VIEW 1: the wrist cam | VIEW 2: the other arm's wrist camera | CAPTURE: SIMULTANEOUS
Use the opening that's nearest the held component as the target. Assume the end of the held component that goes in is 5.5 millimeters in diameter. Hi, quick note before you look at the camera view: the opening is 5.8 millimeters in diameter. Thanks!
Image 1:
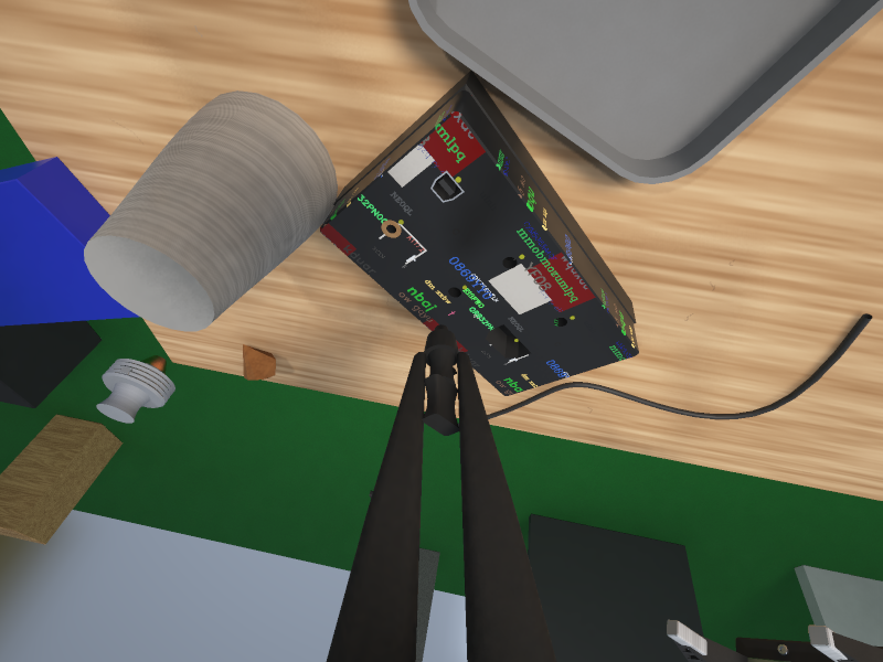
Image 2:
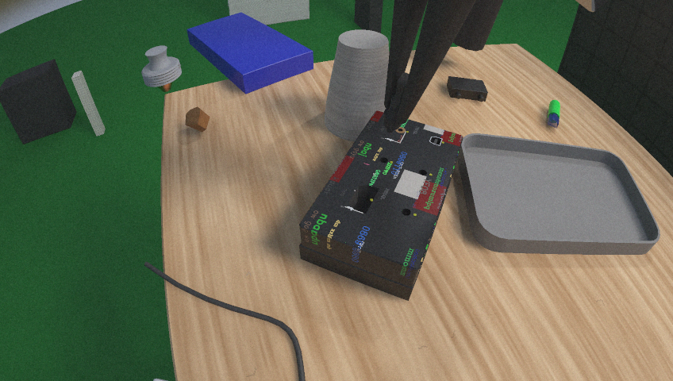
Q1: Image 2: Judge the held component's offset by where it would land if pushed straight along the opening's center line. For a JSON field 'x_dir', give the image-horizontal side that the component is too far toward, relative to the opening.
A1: right
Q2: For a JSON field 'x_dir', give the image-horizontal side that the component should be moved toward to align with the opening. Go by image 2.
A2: left
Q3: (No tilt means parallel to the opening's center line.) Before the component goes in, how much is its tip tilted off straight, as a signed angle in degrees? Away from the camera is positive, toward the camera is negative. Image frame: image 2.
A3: +7°
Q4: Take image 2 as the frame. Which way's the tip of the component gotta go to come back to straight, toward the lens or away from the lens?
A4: Toward
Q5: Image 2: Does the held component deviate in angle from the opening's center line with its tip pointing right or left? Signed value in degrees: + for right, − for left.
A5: -7
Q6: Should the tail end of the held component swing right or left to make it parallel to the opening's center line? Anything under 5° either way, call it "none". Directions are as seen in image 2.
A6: left
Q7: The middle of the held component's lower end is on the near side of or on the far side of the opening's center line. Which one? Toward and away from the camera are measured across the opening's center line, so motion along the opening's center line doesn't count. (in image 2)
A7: far side
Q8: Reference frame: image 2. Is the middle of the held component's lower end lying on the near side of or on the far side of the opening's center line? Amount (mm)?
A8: far side, 2.7 mm
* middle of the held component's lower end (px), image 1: x=441, y=329
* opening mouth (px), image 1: x=454, y=292
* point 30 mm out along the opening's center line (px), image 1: x=443, y=343
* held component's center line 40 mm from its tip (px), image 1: x=441, y=415
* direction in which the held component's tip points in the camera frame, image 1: [0.00, -0.71, 0.71]
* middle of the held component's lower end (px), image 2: x=389, y=129
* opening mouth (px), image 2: x=383, y=160
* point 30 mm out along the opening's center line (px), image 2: x=388, y=126
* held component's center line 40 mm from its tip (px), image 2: x=403, y=83
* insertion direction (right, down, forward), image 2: [-0.01, 0.69, 0.73]
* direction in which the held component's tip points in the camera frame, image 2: [-0.11, 0.57, 0.81]
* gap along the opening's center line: 25.2 mm
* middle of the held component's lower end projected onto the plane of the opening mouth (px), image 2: x=385, y=157
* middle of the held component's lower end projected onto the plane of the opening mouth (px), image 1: x=451, y=287
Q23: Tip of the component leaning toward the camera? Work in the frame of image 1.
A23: No
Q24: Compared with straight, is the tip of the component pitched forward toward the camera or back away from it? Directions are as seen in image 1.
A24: The tip is pitched back away from the camera.
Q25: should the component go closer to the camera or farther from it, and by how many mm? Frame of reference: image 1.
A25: farther from the camera, 2.3 mm
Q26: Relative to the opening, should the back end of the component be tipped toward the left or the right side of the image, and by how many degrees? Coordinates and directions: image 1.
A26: Toward the left side, 9 degrees
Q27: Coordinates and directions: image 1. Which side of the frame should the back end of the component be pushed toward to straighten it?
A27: Left
